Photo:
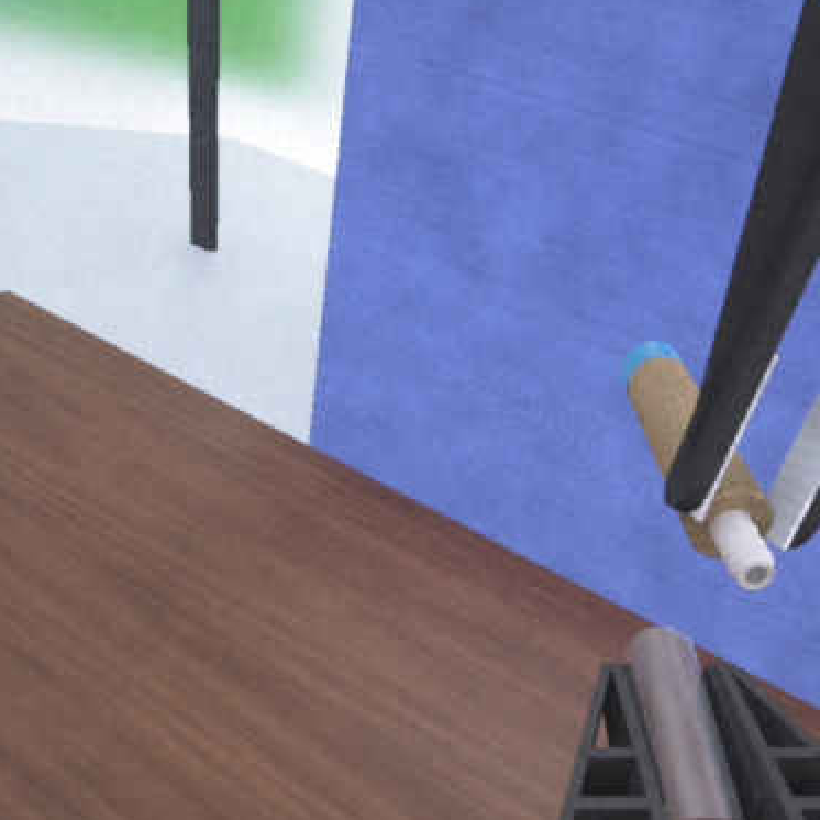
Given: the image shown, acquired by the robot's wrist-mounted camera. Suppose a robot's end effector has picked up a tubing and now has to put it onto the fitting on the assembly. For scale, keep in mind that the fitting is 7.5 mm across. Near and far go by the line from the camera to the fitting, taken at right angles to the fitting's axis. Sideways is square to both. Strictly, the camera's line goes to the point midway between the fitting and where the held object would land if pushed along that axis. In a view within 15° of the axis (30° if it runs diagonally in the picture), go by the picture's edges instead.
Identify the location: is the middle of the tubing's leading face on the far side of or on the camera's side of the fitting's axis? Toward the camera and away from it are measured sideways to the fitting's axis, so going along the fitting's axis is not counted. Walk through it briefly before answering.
Leading end at (658, 649), fitting at (756, 575)
Gap along the axis ≈ 1.8 mm
Pushed straight on, it lands at (656, 642)
Its miss has a component of 30.1 px away from the camera
Scale that way ≈ 4.15 px/mm
Offset = 30.1 / 4.15 = 7.3 mm
Answer: far side
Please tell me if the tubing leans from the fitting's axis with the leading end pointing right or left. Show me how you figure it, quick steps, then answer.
Leading end at (658, 649)
30 mm back along its center line: (692, 795)
If it were straight, that would be at (701, 794)
The difference has a component of 8.8 px left
At about 7.05 px/mm, that's 8.8 / 7.05 = 1.2 mm
Its tail end leans asin(1.2 / 30) = 2° that way, so its leading end points right
Answer: right
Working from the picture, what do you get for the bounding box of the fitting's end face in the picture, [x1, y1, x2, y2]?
[738, 562, 774, 589]
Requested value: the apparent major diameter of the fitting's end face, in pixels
37 px
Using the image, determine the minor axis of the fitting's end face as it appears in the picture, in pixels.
25 px
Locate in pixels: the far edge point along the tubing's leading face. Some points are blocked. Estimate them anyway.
(668, 669)
